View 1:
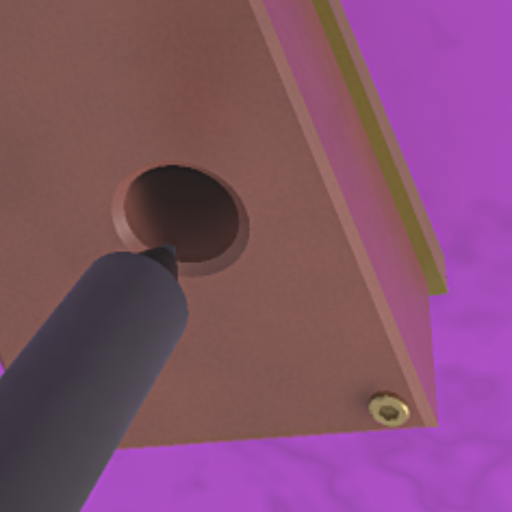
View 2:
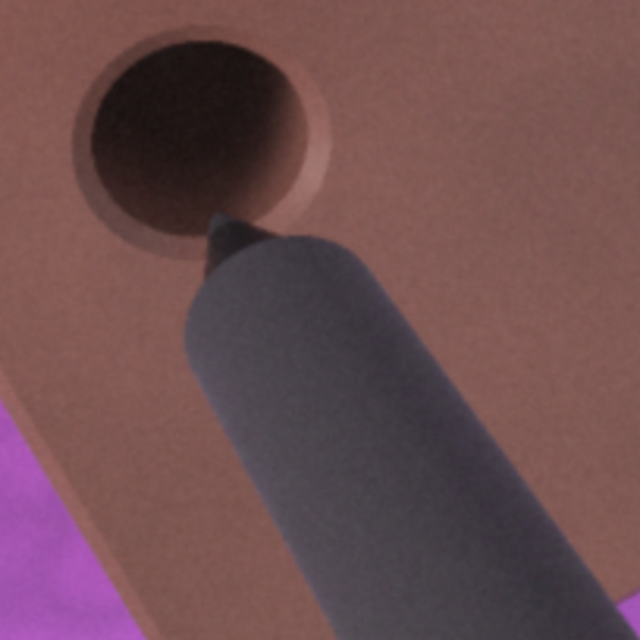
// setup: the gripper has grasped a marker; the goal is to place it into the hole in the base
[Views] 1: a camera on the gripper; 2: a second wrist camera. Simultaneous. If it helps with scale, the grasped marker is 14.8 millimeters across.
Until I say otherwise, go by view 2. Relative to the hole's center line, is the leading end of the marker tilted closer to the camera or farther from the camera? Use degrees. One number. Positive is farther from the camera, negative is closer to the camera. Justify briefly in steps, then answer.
Leading end at (219, 221)
50 mm back along its center line: (402, 508)
If it were straight, that would be at (305, 433)
The difference has a component of 112.9 px farther from the camera
At about 13.88 px/mm, that's 112.9 / 13.88 = 8.1 mm
Its tail end leans asin(8.1 / 50) = 9° that way, so its leading end points closer to the camera
=> -9
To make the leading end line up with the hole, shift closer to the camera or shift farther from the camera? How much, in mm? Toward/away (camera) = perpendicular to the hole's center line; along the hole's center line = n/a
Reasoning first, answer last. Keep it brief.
View 2: leading end at (219, 221), hole at (204, 144)
View 1: leading end at (170, 248), hole at (179, 219)
Let g be the gap along the axis, d the offset away from view 2's camera, and s the offset to the right in view 2
s ≈ -1.3 mm
In view 2 it looks 6.4 mm out along the axis: 0.27 g + 0.96 d + 0.01 s = 6.4
In view 1 it looks 4.6 mm out along the axis: 0.51 g - 0.76 d + 0.39 s = 4.6
Solving: g = 14.1 mm, d = 2.7 mm
=> Closer, 2.7 mm
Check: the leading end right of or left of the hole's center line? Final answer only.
Left
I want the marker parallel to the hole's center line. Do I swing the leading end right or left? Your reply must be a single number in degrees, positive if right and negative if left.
4
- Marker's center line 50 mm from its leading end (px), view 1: (65, 400)
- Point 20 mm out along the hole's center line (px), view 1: (162, 285)
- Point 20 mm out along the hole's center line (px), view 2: (230, 205)
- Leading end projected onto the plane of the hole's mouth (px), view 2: (201, 177)
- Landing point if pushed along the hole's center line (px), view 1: (182, 203)
